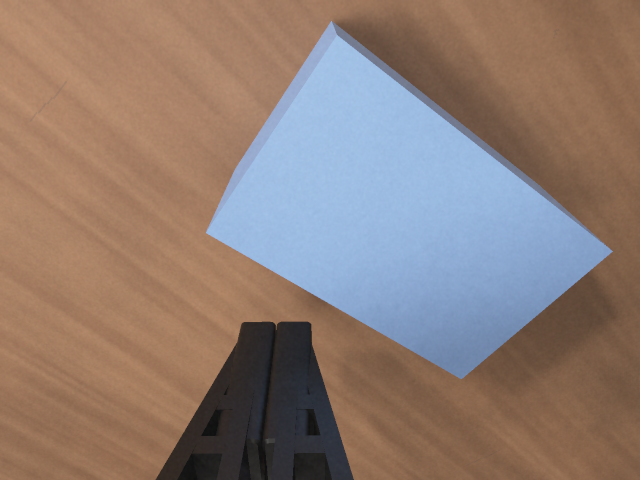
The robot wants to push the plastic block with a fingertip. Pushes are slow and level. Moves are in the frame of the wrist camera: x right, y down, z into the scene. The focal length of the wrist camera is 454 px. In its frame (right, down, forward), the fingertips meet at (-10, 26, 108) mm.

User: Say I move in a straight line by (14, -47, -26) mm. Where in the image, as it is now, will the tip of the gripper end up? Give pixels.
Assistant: (342, 121)

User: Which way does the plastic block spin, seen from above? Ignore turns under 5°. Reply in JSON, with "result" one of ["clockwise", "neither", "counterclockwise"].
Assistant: {"result": "clockwise"}

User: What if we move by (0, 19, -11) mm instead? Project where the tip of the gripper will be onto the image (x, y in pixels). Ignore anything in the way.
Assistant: (273, 450)
